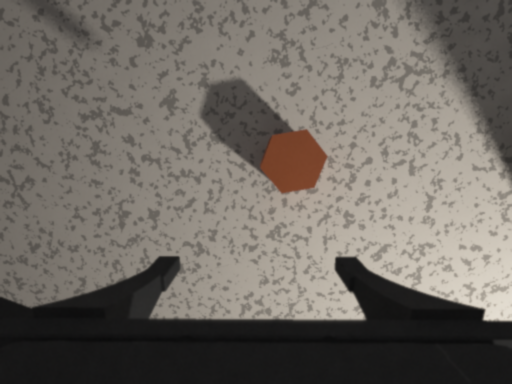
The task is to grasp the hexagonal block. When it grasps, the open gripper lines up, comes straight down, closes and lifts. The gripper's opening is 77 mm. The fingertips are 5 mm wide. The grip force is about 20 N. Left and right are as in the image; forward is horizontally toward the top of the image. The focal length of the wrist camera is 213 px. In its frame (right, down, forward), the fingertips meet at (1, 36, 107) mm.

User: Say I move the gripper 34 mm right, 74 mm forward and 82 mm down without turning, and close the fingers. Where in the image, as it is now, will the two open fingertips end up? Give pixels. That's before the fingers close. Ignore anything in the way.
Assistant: (252, 128) and (347, 128)

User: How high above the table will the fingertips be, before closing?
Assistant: 42 mm

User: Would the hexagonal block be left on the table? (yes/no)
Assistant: yes

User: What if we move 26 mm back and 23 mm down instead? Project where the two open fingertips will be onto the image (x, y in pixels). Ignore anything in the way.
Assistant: (196, 283) and (318, 283)

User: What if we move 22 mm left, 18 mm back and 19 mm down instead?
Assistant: (157, 274) and (284, 274)

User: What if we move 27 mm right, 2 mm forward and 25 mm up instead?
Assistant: (227, 289) and (428, 290)

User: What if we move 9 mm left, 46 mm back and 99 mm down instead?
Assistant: (209, 254) and (287, 255)
